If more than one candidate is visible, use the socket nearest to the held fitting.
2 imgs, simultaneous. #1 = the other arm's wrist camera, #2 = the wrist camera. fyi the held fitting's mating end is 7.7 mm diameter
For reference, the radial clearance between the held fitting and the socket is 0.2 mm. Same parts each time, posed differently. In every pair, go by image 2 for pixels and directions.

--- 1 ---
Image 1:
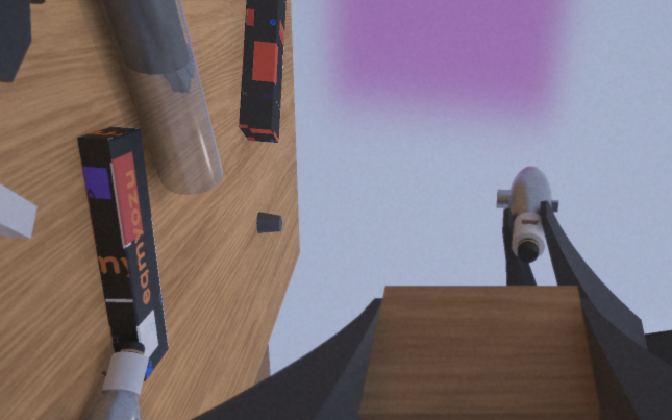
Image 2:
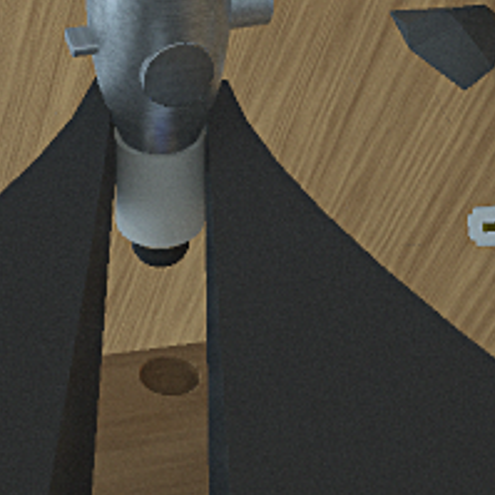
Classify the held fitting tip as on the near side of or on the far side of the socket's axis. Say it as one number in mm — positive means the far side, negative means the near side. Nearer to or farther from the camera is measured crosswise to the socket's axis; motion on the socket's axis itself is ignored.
3.0
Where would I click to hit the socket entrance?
(169, 374)

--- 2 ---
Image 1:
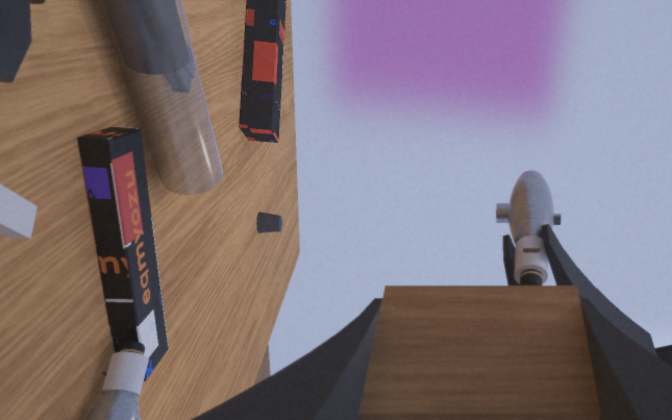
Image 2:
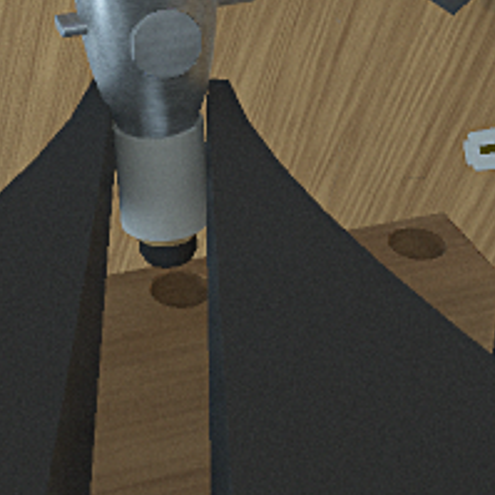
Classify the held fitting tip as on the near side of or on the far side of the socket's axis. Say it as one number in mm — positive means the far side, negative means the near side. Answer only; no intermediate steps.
-2.0
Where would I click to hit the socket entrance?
(180, 288)

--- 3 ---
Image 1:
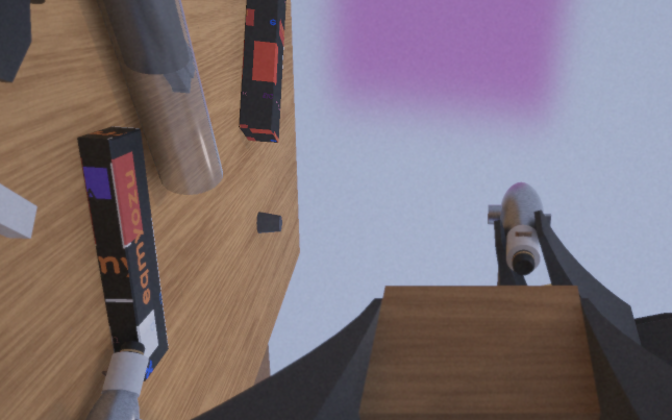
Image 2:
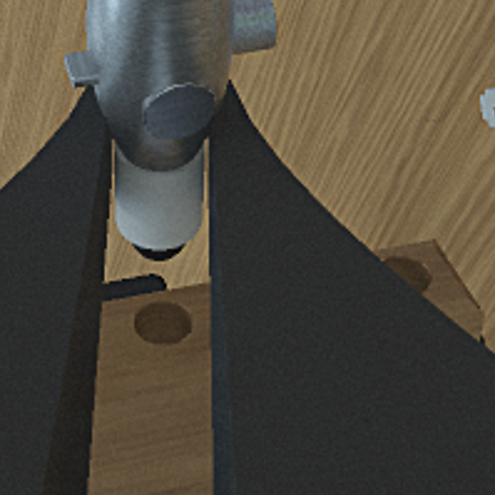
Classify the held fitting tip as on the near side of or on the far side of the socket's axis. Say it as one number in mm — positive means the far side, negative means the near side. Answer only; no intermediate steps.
4.4
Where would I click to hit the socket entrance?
(163, 321)

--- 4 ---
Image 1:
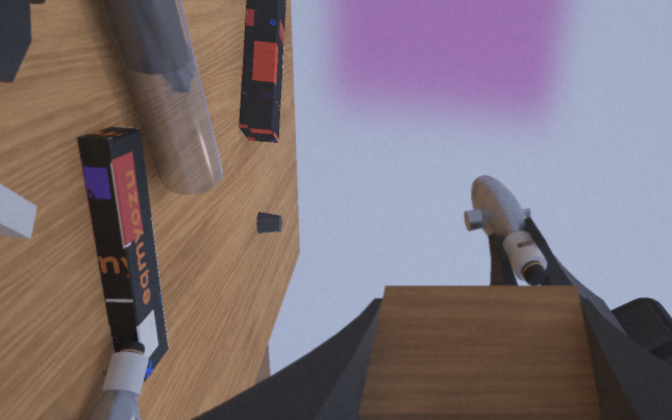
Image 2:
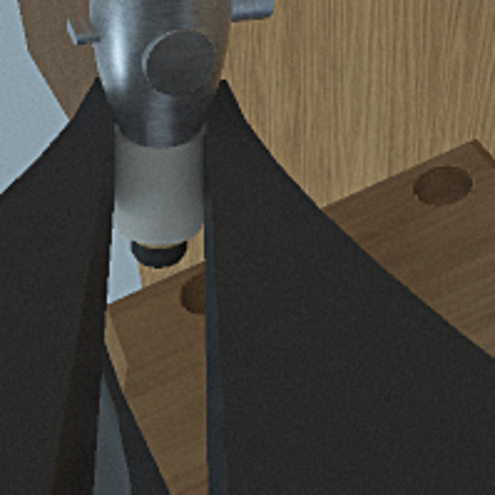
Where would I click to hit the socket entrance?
(208, 290)

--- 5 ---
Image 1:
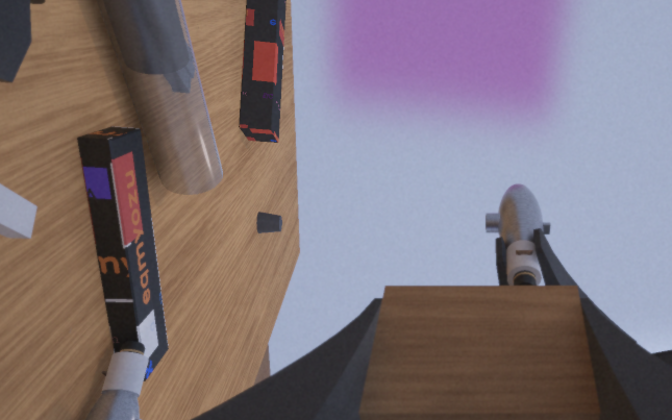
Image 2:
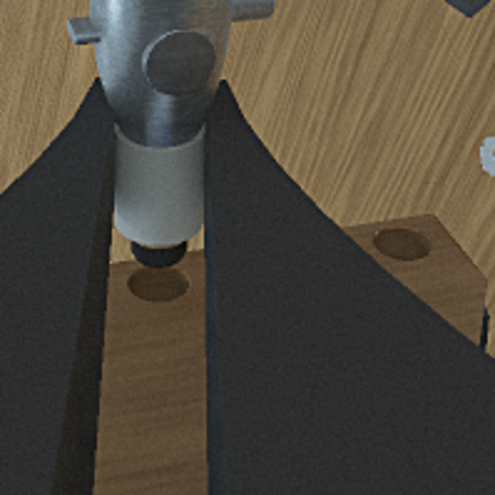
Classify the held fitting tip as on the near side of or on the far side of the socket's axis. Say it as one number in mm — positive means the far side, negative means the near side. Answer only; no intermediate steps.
0.0
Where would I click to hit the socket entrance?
(158, 282)

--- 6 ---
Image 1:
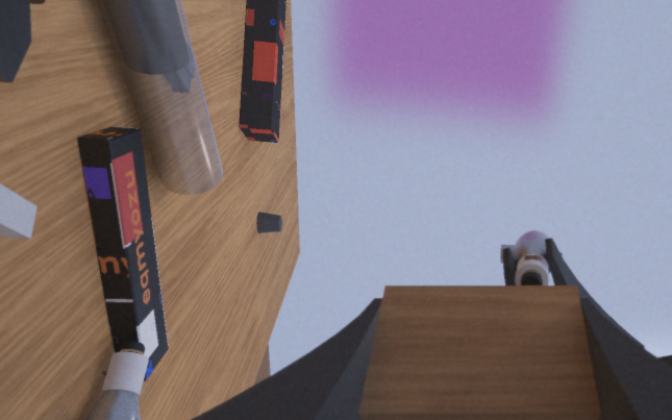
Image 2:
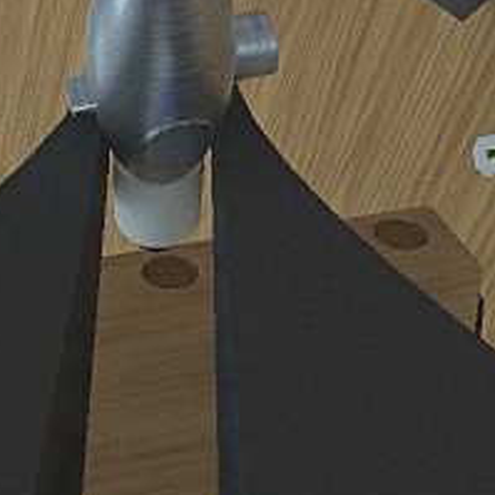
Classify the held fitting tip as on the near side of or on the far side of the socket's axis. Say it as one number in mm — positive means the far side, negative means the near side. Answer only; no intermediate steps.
-1.1
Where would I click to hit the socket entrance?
(170, 270)
